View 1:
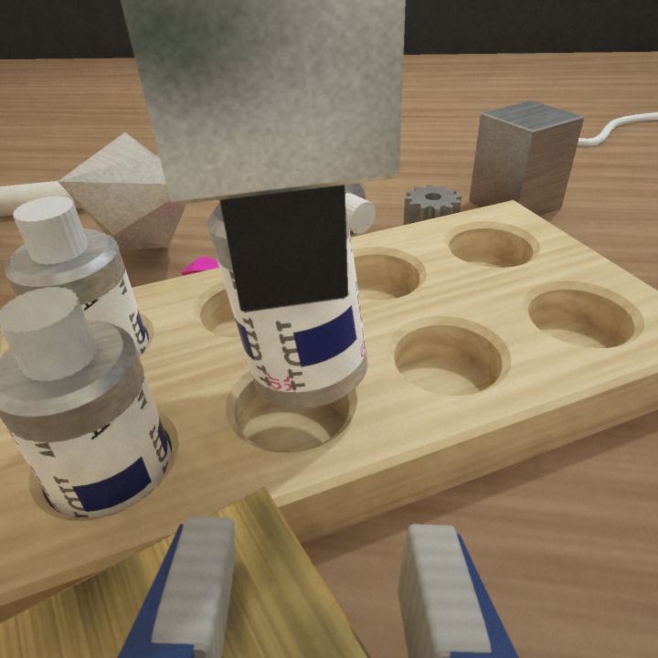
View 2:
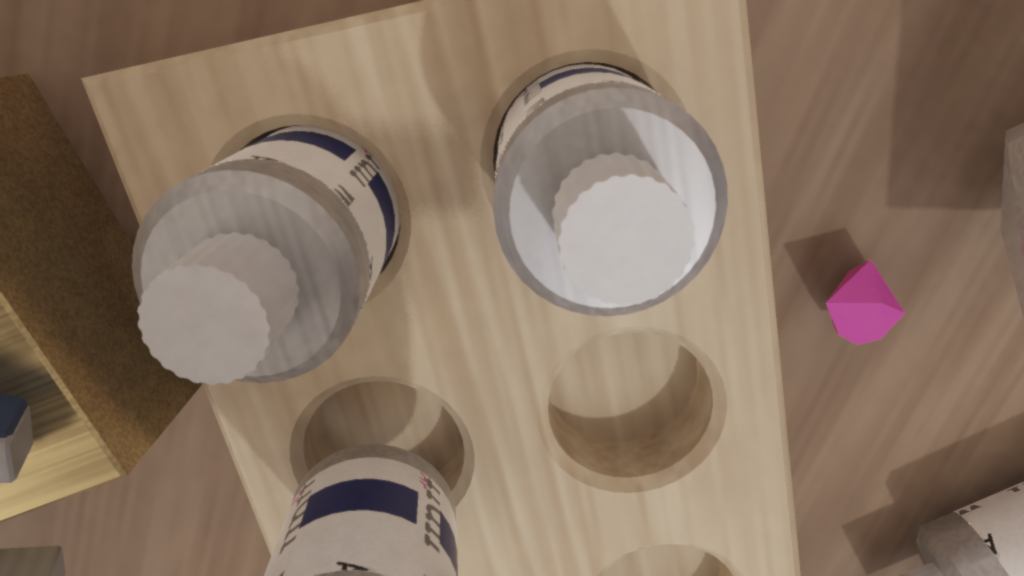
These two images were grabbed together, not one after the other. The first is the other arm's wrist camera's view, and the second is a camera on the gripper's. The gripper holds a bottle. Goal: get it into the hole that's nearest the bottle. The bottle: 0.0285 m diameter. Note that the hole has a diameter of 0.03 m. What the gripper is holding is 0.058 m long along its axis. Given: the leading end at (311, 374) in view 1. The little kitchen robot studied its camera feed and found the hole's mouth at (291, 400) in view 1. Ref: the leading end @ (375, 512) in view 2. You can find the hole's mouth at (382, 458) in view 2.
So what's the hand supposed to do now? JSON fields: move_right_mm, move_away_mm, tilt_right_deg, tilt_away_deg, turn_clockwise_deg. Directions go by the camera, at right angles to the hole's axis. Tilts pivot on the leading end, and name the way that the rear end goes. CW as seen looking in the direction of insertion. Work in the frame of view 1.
{"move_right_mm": -5.8, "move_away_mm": -0.1, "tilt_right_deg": 6, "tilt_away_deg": -5, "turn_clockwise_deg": 0}

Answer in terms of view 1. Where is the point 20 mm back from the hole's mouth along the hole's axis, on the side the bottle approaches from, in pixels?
(284, 340)

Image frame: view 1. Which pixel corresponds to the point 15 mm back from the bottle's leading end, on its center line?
(301, 325)

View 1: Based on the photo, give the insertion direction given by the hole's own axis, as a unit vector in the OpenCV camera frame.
[0.04, 0.78, 0.62]

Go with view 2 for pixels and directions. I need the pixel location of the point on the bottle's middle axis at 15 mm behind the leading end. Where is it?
(366, 564)

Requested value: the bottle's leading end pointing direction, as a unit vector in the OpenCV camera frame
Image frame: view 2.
[-0.09, -0.25, 0.96]

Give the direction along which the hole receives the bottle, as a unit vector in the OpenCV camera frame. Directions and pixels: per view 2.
[0.00, -0.35, 0.94]

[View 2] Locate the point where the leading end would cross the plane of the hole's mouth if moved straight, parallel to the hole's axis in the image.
(382, 485)

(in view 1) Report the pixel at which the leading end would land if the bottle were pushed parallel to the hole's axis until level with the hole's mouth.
(313, 397)
